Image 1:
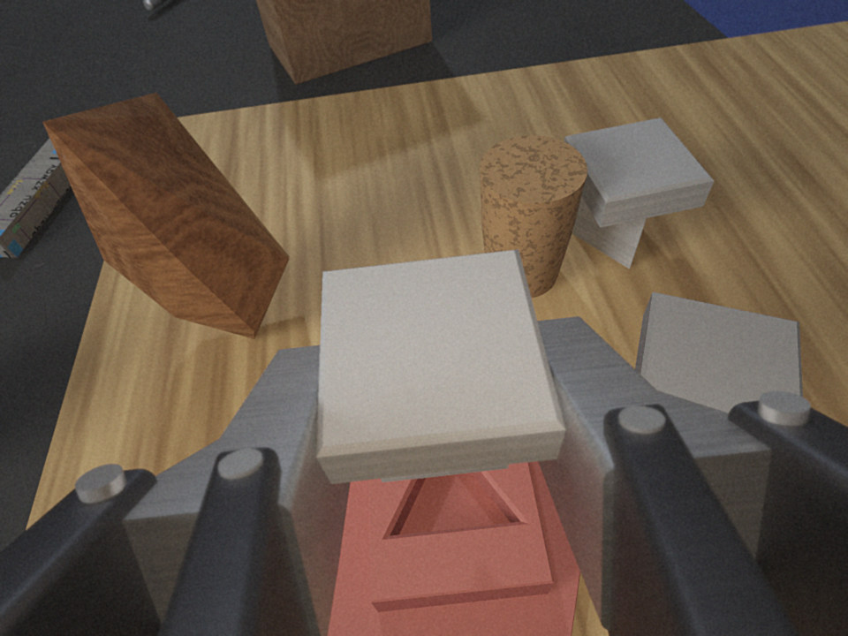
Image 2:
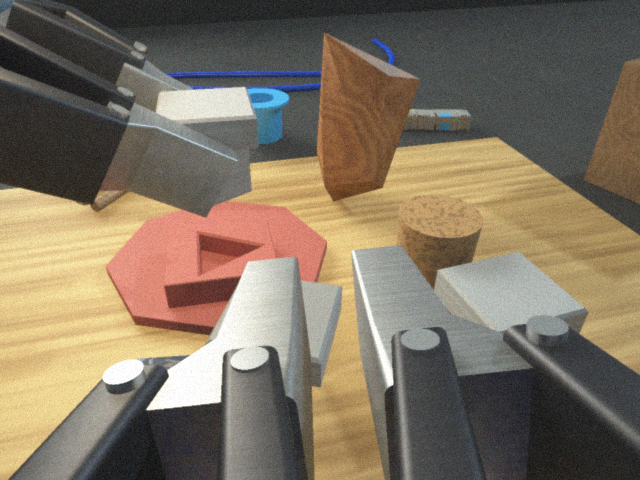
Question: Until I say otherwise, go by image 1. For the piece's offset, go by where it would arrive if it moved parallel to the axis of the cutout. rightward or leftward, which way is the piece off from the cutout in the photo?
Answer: leftward
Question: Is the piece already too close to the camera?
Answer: No
